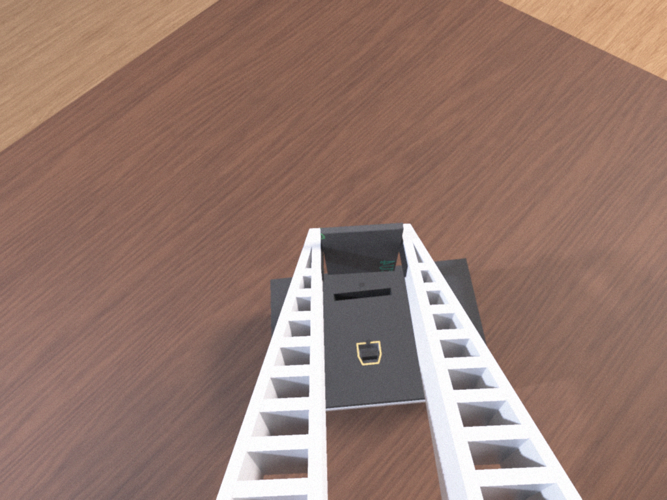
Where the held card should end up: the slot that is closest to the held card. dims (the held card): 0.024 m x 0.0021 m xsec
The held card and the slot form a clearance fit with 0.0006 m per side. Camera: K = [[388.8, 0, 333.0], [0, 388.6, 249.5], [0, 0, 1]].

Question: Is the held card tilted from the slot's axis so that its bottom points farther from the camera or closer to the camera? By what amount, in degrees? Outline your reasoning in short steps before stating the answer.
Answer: Bottom at (360, 270)
30 mm back along its center line: (361, 231)
If it were straight, that would be at (358, 234)
The difference has a component of 3.2 px farther from the camera
At about 3.09 px/mm, that's 3.2 / 3.09 = 1.0 mm
Its back end leans asin(1.0 / 30) = 2° that way, so its bottom points closer to the camera
Answer: 2° closer

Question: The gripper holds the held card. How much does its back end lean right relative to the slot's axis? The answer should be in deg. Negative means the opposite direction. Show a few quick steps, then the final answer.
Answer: Bottom at (360, 270)
30 mm back along its center line: (361, 231)
If it were straight, that would be at (358, 234)
The difference has a component of 3.7 px right
At about 3.44 px/mm, that's 3.7 / 3.44 = 1.1 mm
Its back end leans asin(1.1 / 30) = 2° that way, so its bottom points left
Answer: +2

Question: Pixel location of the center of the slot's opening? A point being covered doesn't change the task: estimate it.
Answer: (362, 294)

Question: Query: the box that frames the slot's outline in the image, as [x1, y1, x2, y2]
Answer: [333, 287, 391, 301]

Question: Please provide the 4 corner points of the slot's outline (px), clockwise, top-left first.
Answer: (333, 293), (390, 287), (391, 295), (334, 301)

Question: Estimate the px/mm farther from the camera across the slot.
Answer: 2.2

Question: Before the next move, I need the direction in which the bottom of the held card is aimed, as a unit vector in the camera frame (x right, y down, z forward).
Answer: [0.06, 0.43, 0.90]

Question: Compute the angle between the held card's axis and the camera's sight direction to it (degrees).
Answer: 22

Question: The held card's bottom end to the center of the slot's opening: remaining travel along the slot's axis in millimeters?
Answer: 31.3 mm

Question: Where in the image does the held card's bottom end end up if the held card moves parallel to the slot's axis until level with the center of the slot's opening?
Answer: (362, 295)

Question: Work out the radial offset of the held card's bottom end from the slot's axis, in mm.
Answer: 0.4
